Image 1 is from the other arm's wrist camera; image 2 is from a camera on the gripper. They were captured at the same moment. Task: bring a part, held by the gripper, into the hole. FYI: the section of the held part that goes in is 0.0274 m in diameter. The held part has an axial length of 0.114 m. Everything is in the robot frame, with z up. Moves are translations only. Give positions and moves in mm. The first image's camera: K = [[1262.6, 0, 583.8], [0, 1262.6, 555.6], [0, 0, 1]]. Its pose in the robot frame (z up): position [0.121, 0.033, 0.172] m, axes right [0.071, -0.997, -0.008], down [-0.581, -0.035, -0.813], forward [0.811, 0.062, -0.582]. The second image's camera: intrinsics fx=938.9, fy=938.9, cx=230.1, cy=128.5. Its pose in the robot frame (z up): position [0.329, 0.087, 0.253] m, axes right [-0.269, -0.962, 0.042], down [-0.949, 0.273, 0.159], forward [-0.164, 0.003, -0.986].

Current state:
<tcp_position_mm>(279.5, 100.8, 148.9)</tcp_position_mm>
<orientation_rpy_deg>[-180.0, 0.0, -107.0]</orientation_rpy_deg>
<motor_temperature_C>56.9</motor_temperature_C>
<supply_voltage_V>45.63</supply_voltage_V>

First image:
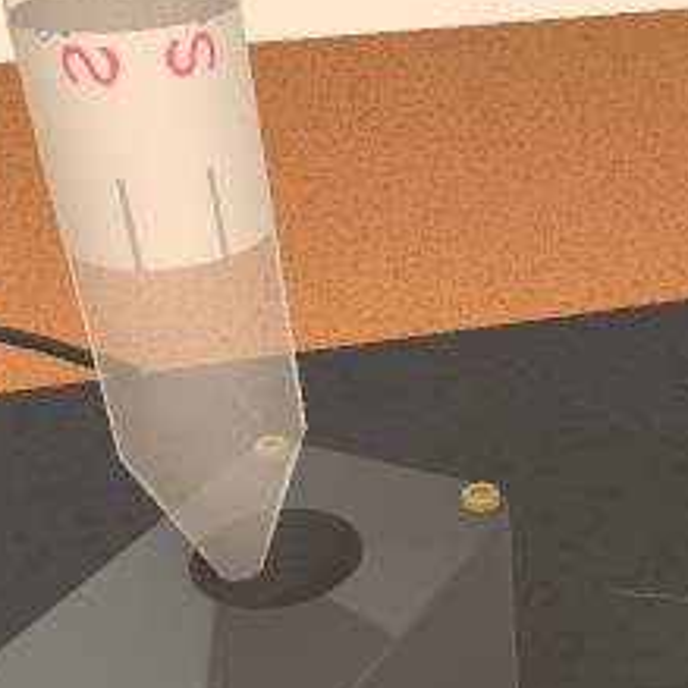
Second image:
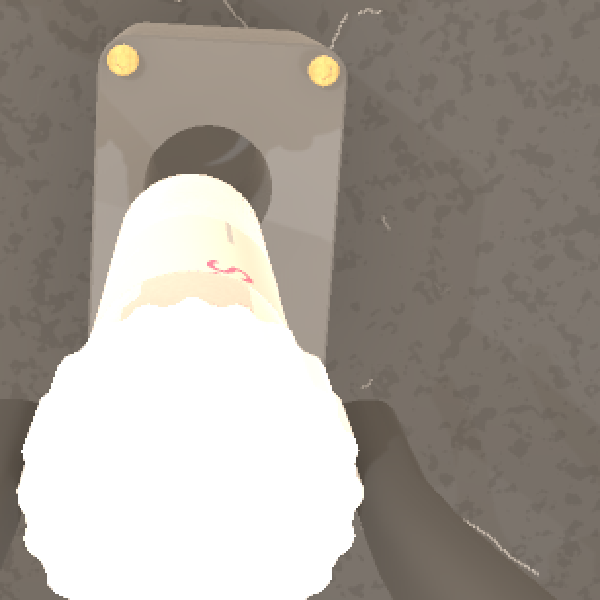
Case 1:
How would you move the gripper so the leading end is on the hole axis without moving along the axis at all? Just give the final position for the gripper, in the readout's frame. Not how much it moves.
(283.4, 95.9, 148.9)

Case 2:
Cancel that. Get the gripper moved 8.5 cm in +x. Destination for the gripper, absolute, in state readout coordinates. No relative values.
(364.5, 100.8, 148.9)
